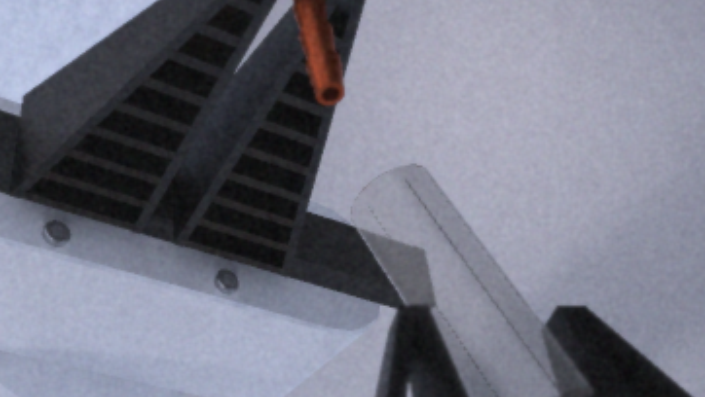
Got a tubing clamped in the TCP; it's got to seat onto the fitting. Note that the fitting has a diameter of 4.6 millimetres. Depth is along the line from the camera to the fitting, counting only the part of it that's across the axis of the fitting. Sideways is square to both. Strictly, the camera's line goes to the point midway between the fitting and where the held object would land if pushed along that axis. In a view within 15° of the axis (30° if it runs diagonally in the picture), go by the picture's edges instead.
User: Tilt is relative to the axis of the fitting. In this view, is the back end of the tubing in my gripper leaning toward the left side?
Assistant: No

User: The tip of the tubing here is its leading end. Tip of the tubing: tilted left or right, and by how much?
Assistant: Left by 16°

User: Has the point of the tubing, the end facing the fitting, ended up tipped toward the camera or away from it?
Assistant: Toward the camera

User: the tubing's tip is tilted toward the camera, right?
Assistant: yes
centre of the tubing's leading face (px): (389, 195)
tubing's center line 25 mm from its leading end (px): (519, 381)
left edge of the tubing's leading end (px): (349, 217)
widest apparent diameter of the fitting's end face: 29 px
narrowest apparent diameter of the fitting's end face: 22 px
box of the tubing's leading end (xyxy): [349, 163, 429, 226]
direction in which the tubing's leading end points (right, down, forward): [-0.35, -0.76, 0.54]
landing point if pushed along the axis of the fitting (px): (358, 88)
